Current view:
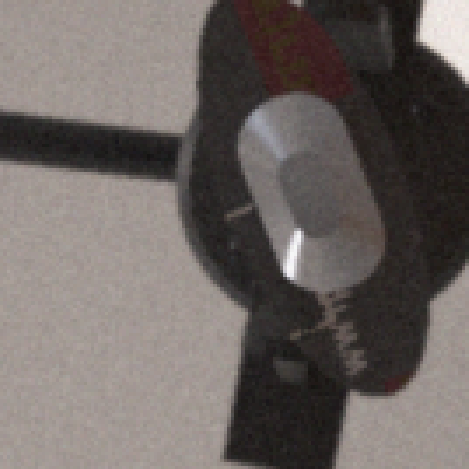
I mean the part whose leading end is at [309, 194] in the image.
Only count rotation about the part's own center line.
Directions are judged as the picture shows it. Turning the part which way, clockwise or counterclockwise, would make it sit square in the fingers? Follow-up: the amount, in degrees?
Clockwise, 31 deg

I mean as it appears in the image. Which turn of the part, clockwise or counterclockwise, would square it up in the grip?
Clockwise
